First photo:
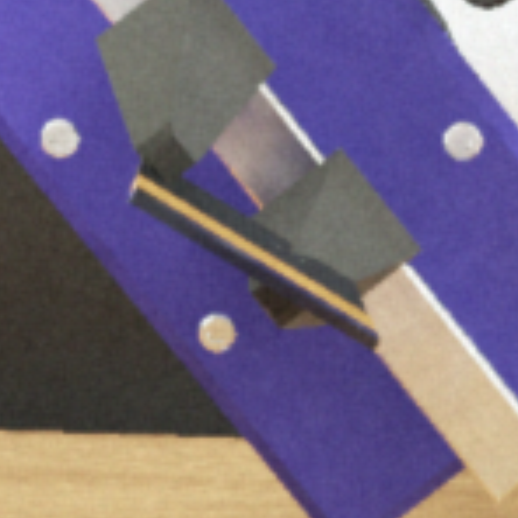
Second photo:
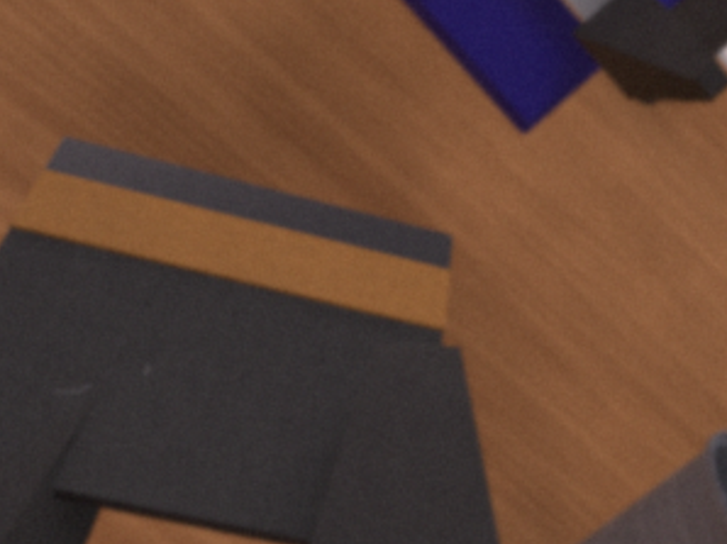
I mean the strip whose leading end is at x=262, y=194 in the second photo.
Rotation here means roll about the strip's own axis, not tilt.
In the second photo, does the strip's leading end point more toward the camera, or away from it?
away
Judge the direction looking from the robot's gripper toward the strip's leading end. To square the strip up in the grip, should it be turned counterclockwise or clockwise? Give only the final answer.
counterclockwise
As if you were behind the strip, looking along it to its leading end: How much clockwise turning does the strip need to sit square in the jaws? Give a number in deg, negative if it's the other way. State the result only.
-19.3
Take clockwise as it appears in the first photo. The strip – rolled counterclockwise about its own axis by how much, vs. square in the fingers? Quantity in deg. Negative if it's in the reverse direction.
19.3
